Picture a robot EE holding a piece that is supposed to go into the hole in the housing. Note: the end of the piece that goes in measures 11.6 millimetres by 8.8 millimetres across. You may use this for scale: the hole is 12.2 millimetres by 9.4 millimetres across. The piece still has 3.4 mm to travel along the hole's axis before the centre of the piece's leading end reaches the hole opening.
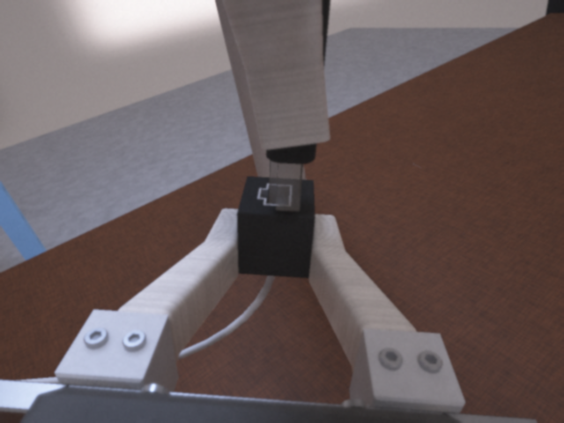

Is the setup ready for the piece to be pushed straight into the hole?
No. Shift the piece 3.0 mm to the left and 8.9 mm further from the camera. Then guide it straight in.
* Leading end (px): (287, 200)
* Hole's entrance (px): (278, 194)
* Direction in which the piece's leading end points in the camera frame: [-0.04, 0.84, 0.54]
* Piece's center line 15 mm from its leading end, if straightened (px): (290, 153)
